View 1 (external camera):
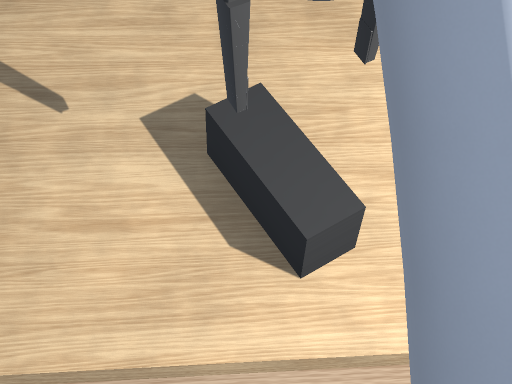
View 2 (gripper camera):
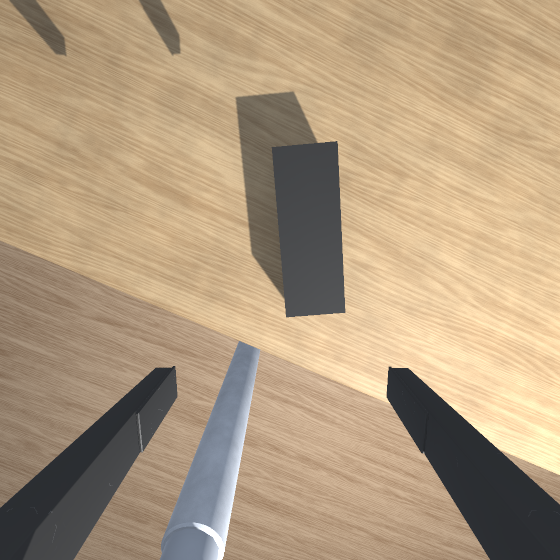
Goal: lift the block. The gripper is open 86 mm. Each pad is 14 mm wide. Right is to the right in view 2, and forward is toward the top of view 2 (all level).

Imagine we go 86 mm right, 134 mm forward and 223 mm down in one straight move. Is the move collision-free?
No.
